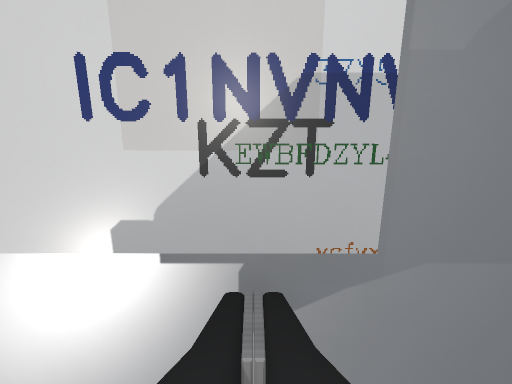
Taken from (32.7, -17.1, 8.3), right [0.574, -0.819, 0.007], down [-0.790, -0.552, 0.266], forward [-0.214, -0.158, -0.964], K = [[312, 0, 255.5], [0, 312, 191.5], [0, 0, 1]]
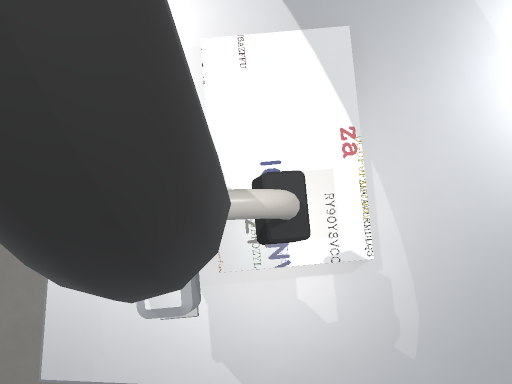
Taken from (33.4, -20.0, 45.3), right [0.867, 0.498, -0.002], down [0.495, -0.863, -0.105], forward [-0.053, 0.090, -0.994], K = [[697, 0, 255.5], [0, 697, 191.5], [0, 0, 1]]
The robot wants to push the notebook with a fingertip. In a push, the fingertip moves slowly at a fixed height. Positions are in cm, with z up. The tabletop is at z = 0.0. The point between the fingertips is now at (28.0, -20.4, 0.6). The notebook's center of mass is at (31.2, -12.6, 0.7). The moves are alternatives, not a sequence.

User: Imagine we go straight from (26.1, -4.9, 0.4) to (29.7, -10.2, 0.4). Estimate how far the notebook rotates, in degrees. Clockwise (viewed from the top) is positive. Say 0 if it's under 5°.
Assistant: 0

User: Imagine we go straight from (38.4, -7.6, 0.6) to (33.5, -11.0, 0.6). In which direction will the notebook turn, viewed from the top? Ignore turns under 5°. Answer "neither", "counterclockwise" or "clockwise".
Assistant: neither

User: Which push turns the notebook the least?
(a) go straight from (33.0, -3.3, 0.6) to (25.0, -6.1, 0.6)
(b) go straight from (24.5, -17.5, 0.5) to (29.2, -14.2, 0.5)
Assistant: (b)

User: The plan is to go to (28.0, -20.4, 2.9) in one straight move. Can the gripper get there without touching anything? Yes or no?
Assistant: Yes

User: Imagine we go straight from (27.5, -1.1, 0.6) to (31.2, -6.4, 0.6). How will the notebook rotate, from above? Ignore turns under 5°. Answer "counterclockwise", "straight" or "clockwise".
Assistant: clockwise

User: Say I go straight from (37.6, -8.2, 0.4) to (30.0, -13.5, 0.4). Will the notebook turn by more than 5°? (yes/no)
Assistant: no

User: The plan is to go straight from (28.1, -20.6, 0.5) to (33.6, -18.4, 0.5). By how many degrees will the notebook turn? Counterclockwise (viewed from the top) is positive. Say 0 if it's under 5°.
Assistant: 22

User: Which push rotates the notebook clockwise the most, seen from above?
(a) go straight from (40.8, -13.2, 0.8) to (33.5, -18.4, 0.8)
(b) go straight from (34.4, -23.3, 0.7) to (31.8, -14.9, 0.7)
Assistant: (a)

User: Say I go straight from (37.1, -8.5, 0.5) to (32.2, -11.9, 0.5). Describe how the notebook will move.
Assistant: It slides along with almost no turn.
